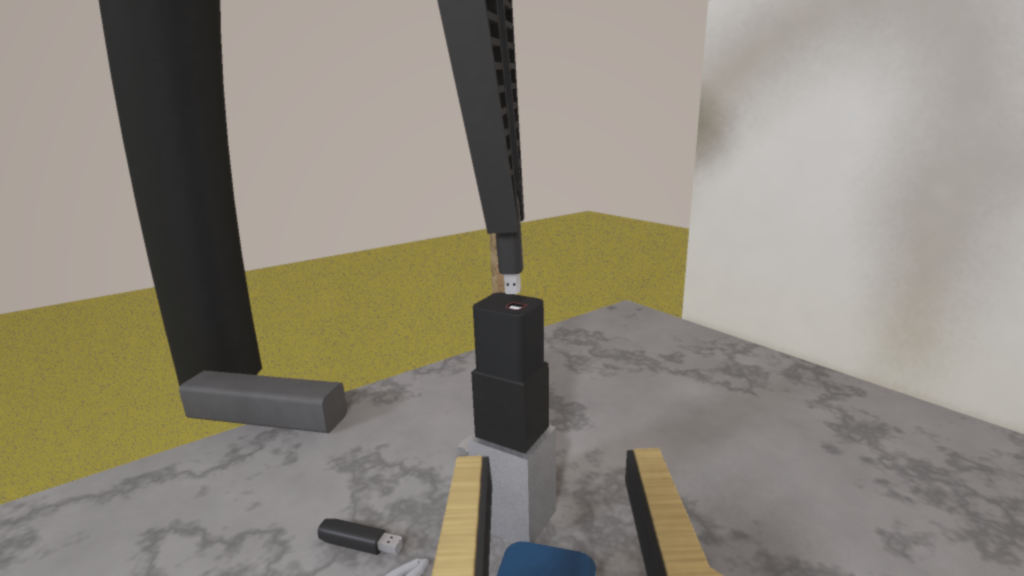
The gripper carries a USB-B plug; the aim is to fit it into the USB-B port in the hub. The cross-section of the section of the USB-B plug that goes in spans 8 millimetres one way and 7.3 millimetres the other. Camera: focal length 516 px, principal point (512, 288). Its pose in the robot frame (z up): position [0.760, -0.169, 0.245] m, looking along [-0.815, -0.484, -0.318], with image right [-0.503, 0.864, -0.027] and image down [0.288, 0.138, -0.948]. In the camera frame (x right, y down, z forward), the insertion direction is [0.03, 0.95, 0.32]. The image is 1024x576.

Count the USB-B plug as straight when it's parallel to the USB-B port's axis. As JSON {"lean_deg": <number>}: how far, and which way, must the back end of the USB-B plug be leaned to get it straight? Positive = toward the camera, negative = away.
{"lean_deg": -5}
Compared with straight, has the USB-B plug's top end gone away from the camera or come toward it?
Toward
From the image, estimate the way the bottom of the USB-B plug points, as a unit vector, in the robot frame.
[-0.10, -0.01, -1.00]
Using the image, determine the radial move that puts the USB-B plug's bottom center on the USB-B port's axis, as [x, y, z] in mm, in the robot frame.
[-2.6, 0.0, 0.0]
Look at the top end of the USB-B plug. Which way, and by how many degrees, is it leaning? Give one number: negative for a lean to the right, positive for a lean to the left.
+2°
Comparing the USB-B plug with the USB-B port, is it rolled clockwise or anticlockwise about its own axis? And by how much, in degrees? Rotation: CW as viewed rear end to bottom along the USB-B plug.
Unclear from this view: somewhere between 7° anticlockwise and 39° anticlockwise. A closer look or another angle would help.
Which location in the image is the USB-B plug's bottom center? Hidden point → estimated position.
(512, 291)
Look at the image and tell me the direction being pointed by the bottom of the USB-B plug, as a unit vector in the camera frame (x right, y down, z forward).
[0.07, 0.91, 0.40]
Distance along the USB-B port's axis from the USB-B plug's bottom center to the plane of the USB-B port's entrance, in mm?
9.2 mm
